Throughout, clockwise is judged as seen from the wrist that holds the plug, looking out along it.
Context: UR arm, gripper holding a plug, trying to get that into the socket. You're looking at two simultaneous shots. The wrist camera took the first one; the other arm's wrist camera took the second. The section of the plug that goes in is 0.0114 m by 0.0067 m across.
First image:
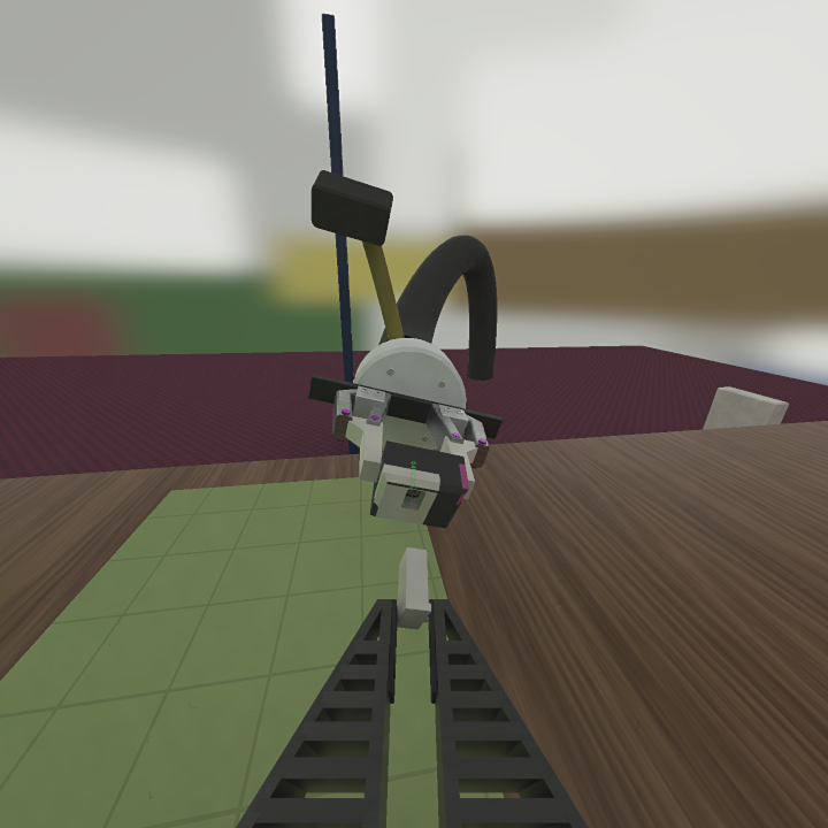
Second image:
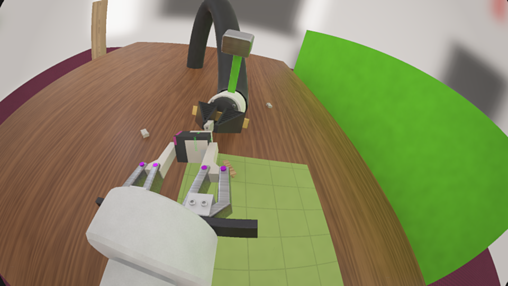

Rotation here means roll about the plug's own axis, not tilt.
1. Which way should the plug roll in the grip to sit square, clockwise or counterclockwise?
Counterclockwise
